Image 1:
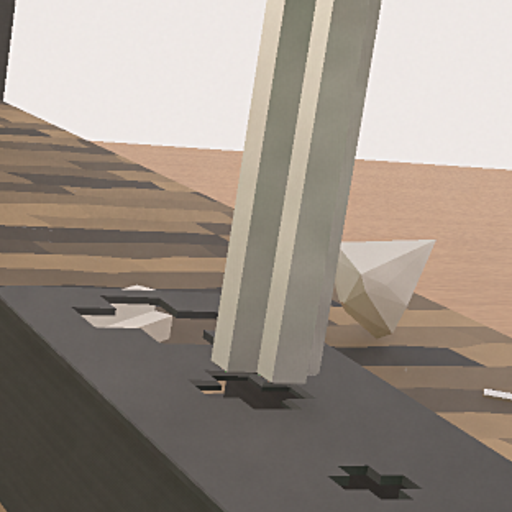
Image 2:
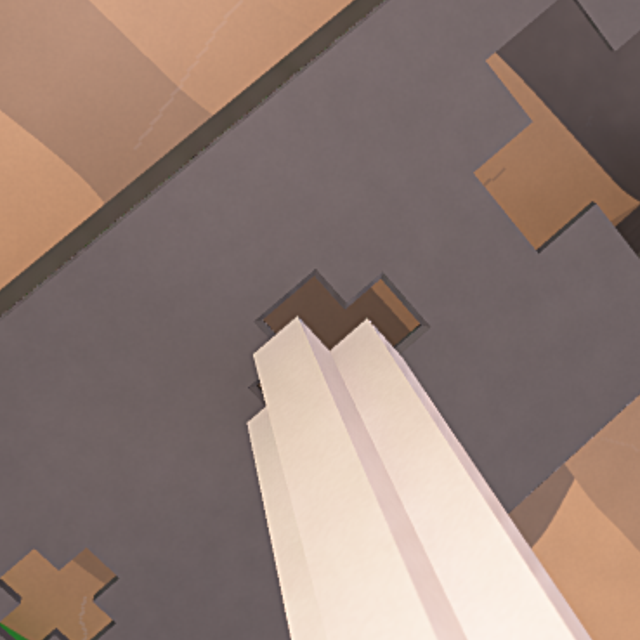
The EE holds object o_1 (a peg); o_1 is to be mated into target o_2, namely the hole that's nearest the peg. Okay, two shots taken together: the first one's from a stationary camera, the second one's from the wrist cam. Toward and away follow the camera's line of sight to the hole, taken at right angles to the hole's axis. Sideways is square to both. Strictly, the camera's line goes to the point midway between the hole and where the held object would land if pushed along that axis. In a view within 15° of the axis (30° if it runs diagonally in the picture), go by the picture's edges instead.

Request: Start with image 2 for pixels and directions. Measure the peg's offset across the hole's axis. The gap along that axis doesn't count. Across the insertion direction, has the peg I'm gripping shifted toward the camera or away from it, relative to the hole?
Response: It has shifted away from the camera.
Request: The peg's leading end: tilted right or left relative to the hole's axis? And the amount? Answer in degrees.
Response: Left, 1°
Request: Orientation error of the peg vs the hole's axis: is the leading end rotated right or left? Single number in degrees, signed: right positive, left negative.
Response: -1
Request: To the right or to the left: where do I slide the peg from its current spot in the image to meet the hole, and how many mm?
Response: To the right, 4 mm
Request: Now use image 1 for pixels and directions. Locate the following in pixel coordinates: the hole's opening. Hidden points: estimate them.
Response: [252, 389]
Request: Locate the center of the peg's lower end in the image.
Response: [264, 369]
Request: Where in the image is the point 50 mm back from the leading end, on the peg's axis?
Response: [299, 151]
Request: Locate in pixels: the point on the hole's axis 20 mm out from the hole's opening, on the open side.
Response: [266, 305]
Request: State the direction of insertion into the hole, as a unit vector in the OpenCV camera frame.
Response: [-0.15, 0.97, 0.20]
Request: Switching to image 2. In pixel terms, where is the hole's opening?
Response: [341, 356]
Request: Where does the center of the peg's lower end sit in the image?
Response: [325, 388]
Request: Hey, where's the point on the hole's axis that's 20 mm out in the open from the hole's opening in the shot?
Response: [361, 400]
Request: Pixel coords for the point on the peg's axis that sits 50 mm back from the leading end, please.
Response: [388, 537]
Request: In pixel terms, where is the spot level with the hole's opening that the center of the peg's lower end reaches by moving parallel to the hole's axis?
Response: [320, 375]
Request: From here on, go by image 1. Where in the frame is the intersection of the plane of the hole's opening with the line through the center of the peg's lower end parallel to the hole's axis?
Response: [260, 395]
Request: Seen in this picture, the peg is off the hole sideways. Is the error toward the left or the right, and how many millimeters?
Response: Toward the right, 2 mm
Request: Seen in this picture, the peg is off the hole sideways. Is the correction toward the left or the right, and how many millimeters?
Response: Toward the left, 2 mm
